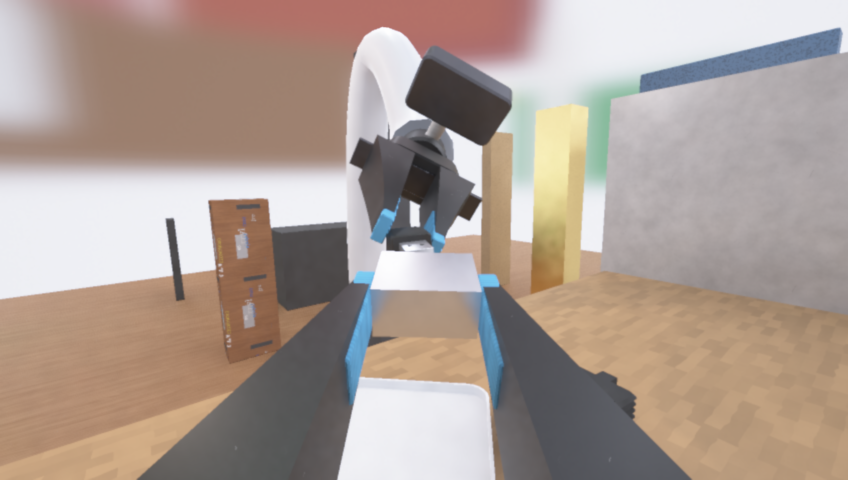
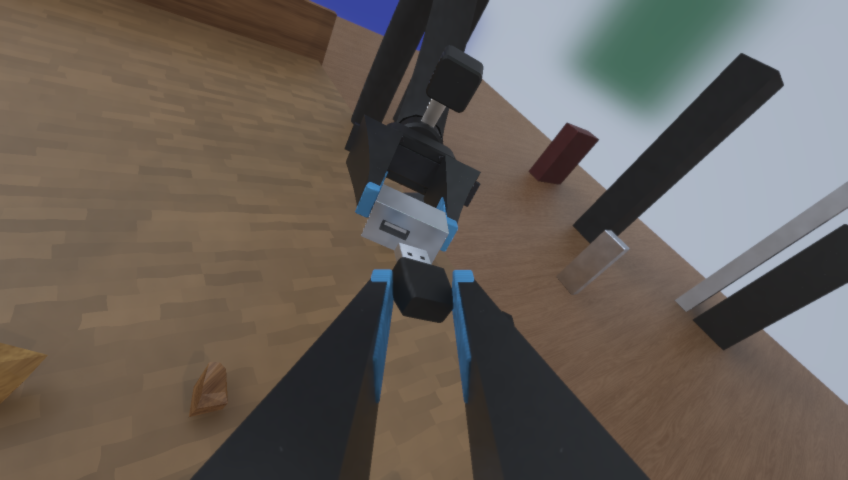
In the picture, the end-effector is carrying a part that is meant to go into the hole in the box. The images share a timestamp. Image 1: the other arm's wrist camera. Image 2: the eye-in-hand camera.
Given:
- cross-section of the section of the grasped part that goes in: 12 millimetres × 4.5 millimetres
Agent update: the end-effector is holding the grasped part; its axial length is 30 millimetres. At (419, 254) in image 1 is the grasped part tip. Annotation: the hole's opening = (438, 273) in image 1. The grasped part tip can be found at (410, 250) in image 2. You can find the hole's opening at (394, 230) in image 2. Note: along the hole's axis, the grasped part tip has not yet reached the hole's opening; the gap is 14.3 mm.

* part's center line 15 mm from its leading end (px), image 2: (418, 278)
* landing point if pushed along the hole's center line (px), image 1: (418, 271)
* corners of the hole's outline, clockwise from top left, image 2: (383, 219), (410, 231), (405, 240), (378, 229)

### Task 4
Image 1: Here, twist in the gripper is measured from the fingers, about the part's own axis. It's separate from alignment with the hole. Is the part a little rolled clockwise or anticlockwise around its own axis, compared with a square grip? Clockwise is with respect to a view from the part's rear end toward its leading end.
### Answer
clockwise
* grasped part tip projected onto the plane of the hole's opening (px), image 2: (411, 236)

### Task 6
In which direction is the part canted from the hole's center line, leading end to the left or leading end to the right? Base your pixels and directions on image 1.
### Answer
right
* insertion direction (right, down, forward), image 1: [-0.02, 0.39, -0.92]
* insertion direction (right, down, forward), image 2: [0.00, -0.40, 0.92]
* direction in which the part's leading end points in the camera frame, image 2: [-0.22, -0.60, 0.77]
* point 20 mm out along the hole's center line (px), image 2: (390, 251)

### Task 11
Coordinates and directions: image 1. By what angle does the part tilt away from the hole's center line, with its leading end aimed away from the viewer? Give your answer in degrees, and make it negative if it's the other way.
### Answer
-7
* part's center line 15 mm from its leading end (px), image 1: (410, 244)
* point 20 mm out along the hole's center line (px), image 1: (437, 250)

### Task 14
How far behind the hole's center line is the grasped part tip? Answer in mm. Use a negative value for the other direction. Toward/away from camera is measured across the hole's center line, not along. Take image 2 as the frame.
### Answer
1.6
